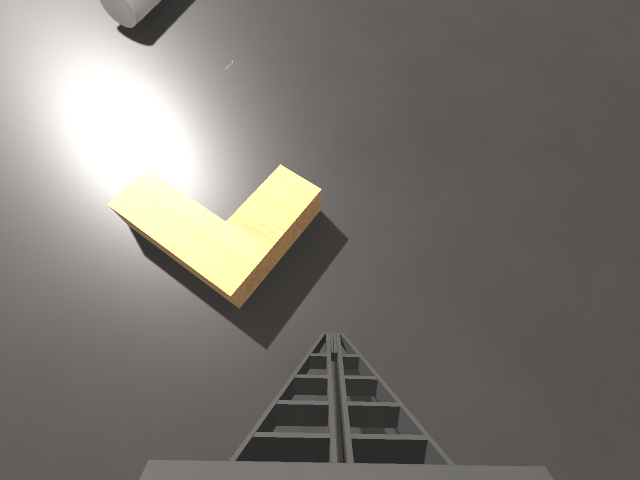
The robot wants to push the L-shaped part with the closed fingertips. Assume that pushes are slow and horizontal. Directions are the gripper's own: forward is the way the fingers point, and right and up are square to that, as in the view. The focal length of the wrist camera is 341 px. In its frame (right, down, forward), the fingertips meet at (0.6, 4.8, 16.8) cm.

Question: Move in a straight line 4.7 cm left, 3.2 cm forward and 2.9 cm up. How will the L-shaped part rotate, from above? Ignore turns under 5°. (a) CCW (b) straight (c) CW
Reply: b

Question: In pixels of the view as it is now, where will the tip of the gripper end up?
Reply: (246, 254)
